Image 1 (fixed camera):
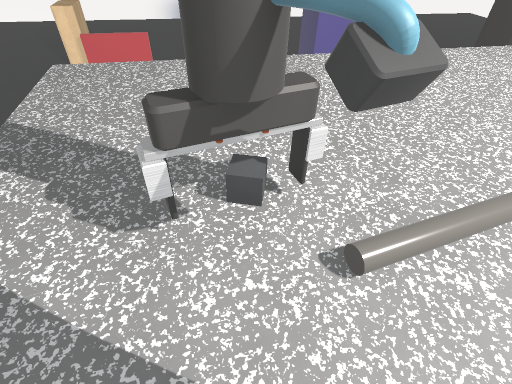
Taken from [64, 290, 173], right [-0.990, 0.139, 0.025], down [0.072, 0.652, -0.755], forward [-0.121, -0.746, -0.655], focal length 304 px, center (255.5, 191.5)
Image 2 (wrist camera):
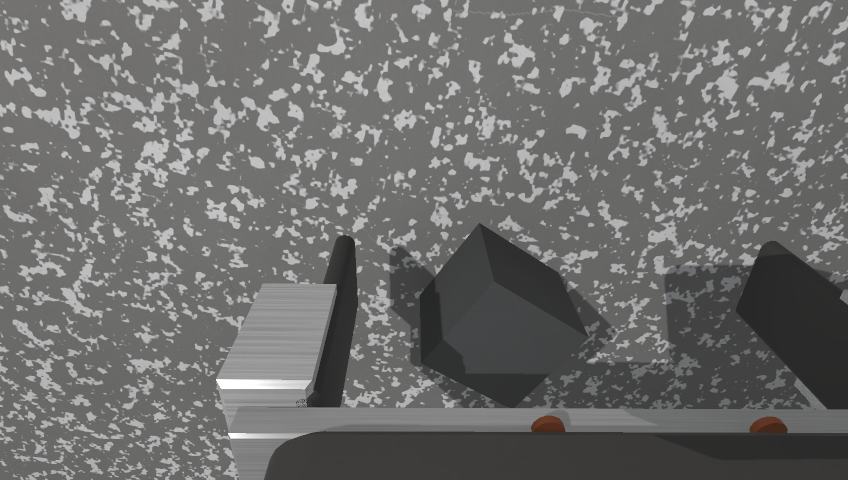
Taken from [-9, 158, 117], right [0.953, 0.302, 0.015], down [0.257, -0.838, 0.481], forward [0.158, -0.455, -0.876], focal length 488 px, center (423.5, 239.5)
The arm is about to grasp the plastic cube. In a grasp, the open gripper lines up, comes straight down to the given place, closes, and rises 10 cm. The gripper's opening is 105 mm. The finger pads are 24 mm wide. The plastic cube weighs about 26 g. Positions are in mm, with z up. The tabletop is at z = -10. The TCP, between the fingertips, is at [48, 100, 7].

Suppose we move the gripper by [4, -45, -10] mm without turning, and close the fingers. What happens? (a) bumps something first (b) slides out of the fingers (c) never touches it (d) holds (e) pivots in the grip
b

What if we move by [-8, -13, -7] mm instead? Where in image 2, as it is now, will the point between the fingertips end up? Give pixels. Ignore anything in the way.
[503, 290]

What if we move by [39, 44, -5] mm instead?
[766, 160]

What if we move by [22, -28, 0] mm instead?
[581, 366]

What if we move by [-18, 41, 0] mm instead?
[558, 106]
